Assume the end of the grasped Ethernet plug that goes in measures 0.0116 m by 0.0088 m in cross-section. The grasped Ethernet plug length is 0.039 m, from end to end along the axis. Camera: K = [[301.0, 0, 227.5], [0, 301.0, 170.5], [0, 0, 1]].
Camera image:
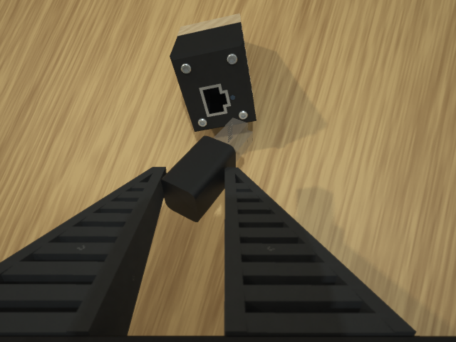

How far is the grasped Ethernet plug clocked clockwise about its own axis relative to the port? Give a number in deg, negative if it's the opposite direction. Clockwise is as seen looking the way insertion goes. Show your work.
Across its tip, its midline runs from (230, 128) to (250, 135)
Matched to the port, that would run from (230, 130) to (250, 133)
So it's rolled about 12° clockwise
Final answer: +12
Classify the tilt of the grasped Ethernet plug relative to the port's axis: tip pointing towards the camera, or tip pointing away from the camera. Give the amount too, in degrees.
7° towards
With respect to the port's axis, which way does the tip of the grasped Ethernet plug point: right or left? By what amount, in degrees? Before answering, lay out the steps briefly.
Tip at (240, 132)
30 mm back along its center line: (195, 183)
If it were straight, that would be at (244, 185)
The difference has a component of 48.5 px left
At about 3.12 px/mm, that's 48.5 / 3.12 = 15.5 mm
Its back end leans asin(15.5 / 30) = 31° that way, so its tip points right
Final answer: 31° right
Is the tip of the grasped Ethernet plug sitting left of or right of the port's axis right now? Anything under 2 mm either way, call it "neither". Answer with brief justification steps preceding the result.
Tip at (240, 132), port at (213, 100)
Gap along the axis ≈ 22.6 mm
Pushed straight in, it lands at (238, 103)
Its miss has a component of 25.0 px right
Scale that way ≈ 2.26 px/mm
Offset = 25.0 / 2.26 = 11.1 mm
Final answer: Right
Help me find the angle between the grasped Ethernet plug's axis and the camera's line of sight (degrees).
48
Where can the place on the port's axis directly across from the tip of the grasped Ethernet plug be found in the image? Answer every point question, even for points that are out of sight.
(211, 128)
